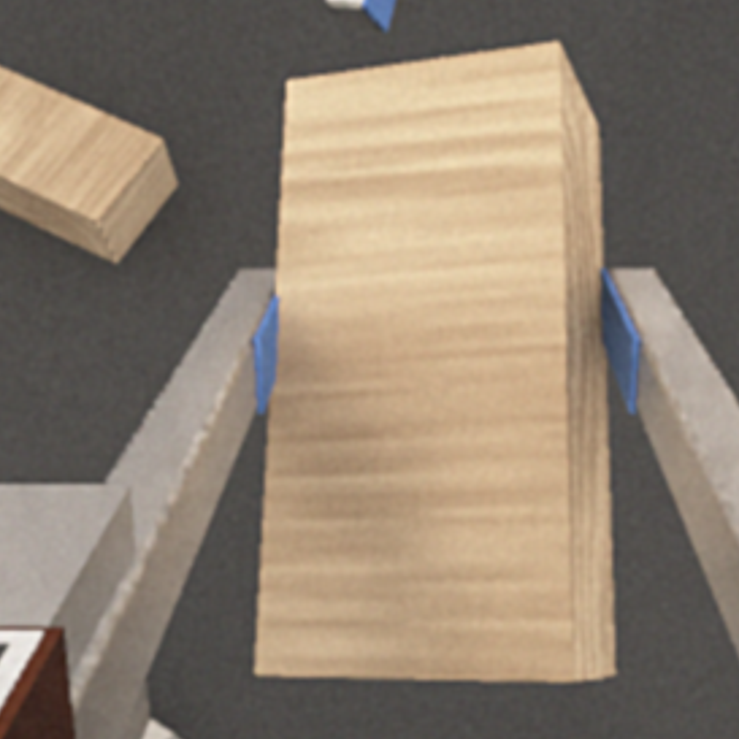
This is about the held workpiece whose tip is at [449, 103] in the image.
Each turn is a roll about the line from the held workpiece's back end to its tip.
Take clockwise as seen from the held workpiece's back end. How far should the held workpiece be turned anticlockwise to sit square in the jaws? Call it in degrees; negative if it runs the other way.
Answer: -18
